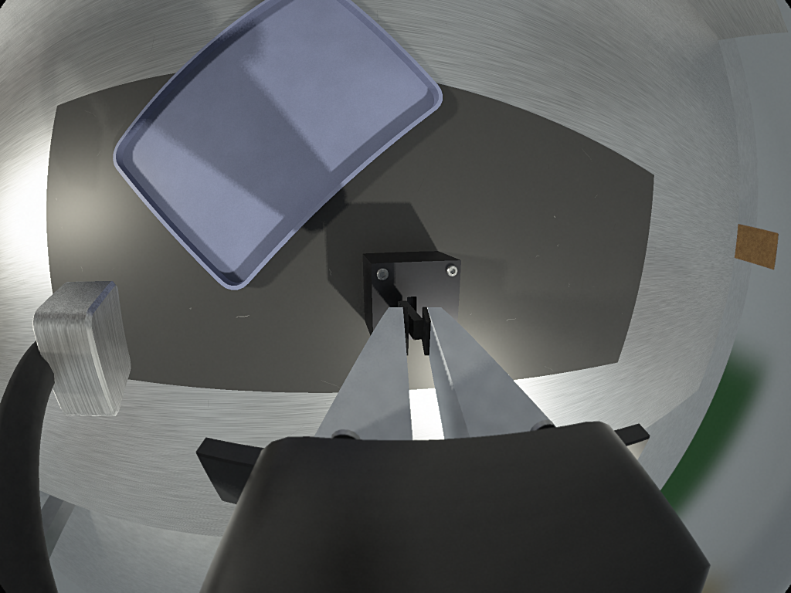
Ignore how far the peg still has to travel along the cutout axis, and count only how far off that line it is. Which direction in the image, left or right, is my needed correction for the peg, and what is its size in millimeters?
Right, 6.0 mm

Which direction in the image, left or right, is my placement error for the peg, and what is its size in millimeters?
Left, 6.0 mm

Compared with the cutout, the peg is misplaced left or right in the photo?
Left
